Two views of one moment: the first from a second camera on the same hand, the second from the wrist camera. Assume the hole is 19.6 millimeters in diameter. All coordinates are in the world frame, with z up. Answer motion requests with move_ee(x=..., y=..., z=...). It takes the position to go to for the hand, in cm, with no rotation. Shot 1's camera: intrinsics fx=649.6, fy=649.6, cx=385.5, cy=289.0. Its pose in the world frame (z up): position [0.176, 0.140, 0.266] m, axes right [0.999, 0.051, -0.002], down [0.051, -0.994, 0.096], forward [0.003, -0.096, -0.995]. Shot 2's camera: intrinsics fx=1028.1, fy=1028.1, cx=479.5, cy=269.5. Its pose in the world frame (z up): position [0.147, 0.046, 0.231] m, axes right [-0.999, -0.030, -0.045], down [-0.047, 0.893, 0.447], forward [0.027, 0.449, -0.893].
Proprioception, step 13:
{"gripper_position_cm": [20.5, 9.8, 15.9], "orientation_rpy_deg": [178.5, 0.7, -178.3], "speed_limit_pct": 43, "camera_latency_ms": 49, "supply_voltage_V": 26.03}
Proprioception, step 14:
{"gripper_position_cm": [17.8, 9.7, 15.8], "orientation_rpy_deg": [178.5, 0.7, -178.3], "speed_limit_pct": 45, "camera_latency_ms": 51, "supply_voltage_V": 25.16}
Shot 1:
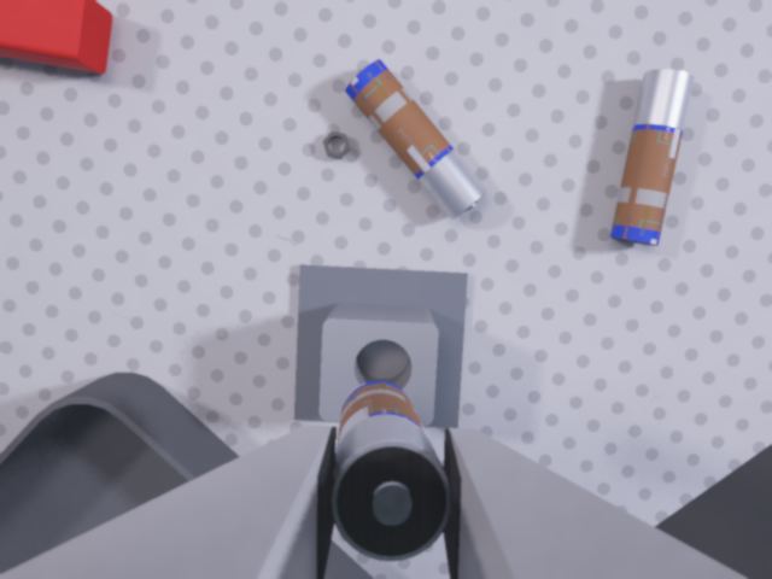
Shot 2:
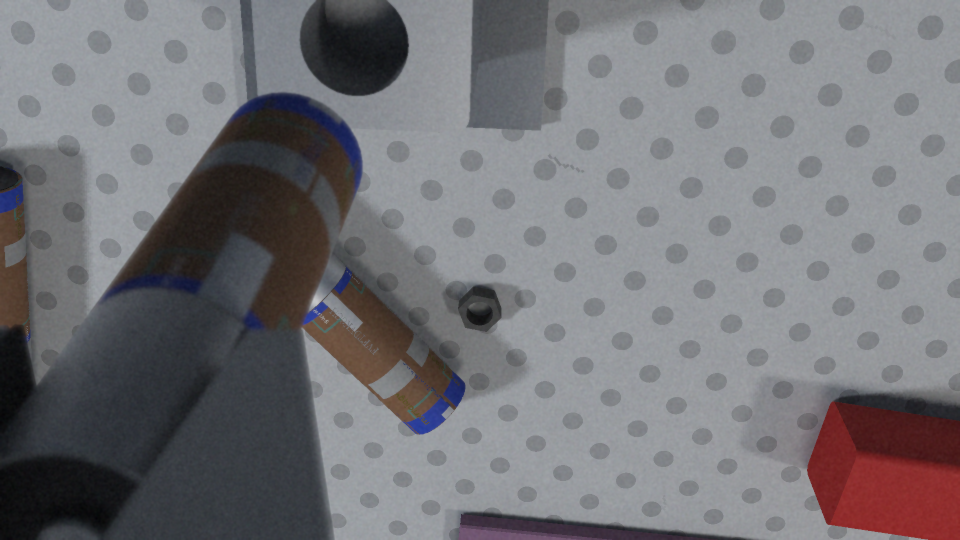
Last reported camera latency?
51 ms
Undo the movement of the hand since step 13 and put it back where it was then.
move_ee(x=20.5, y=9.8, z=15.9)
